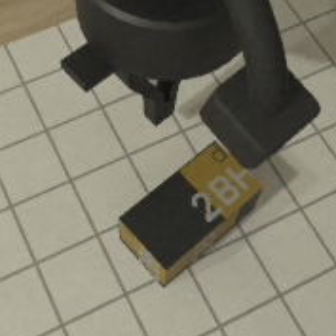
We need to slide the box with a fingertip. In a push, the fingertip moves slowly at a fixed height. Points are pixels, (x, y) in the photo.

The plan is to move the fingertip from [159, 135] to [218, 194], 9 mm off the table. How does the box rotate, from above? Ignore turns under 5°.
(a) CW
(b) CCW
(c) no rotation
a
